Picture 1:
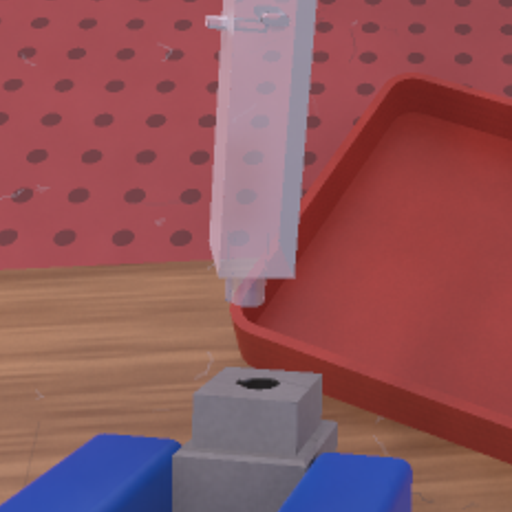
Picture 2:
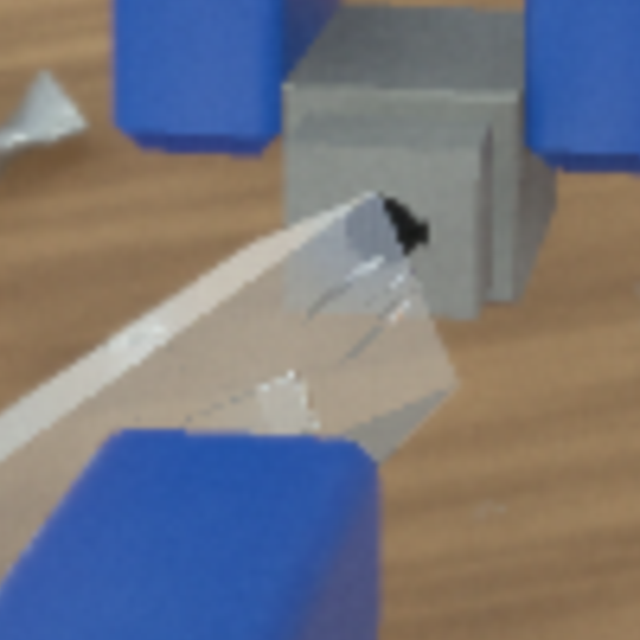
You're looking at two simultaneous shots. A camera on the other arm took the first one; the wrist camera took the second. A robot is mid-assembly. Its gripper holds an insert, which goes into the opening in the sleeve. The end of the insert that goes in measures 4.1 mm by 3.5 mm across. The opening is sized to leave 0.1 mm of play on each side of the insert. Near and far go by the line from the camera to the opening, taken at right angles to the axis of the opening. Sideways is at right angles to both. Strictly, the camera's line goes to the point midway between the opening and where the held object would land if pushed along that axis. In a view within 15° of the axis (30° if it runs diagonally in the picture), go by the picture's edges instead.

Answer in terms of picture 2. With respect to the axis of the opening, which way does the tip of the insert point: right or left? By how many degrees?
right, 8 degrees
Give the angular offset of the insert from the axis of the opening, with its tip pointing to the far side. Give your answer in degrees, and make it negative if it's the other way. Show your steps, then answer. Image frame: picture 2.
Tip at (379, 291)
20 mm back along its center line: (261, 390)
If it were straight, that would be at (300, 448)
The difference has a component of 30.3 px to the near side
At about 19.9 px/mm, that's 30.3 / 19.9 = 1.5 mm
Its rear end leans asin(1.5 / 20) = 4° that way, so its tip points to the far side
Answer: +4
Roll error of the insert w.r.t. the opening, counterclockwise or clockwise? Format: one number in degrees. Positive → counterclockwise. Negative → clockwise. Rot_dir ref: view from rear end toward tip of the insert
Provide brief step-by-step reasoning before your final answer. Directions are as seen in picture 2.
Across its tip, its midline runs from (367, 261) to (392, 321)
Matched to the opening, that would run from (380, 259) to (378, 324)
So it's rolled about 26° counterclockwise
Answer: +26
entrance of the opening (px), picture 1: (260, 383)
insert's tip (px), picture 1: (247, 300)
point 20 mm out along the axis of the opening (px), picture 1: (263, 199)
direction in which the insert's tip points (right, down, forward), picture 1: [-0.13, 0.96, 0.26]
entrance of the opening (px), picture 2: (381, 231)
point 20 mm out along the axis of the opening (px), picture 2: (307, 371)
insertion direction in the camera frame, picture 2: [0.08, -0.15, 0.99]
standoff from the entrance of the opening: 9.0 mm
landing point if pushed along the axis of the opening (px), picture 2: (409, 233)
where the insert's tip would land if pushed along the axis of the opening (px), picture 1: (245, 382)
